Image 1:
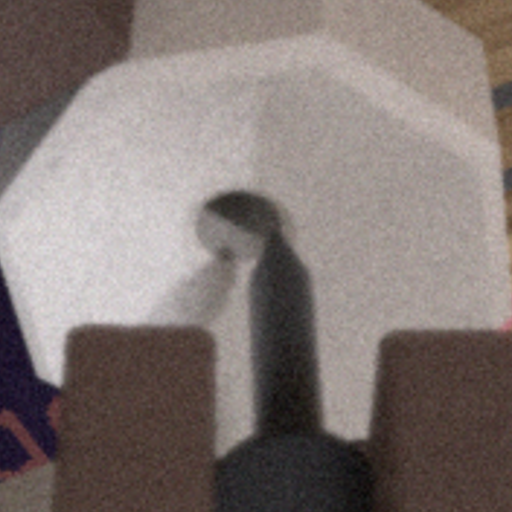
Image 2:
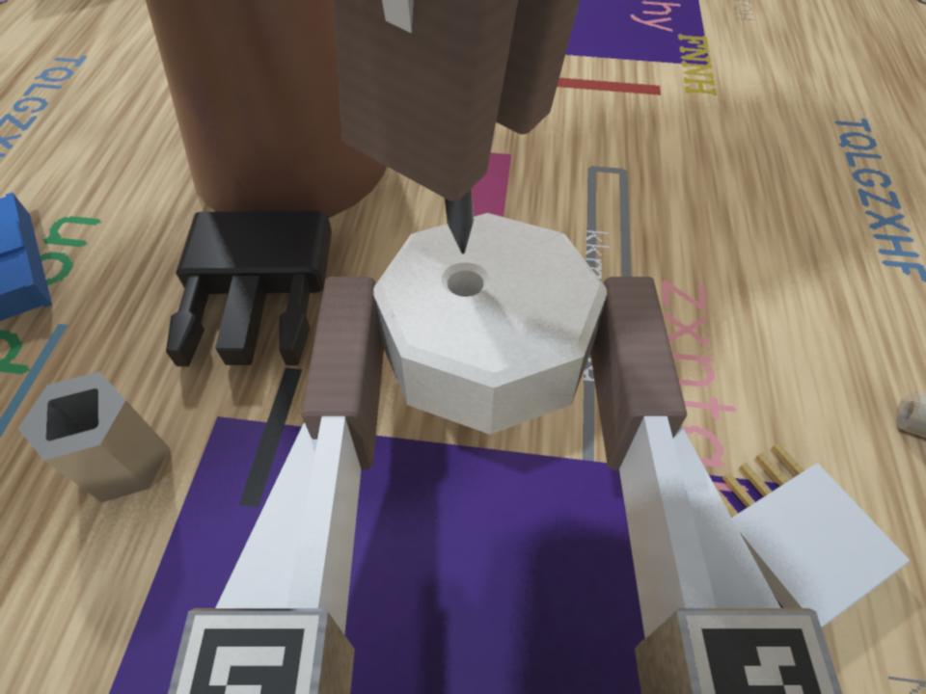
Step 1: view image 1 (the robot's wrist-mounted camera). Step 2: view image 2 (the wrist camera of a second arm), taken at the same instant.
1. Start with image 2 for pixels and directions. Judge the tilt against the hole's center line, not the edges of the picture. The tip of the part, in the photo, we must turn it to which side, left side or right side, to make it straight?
left
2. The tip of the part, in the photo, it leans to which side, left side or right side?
right
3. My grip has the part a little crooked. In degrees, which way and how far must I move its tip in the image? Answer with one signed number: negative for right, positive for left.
4°
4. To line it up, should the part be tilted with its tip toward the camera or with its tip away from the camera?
Tilt it 4° with its tip away from the camera.
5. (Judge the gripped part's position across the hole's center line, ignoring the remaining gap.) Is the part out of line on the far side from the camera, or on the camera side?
On the far side from the camera, 3.6 mm.
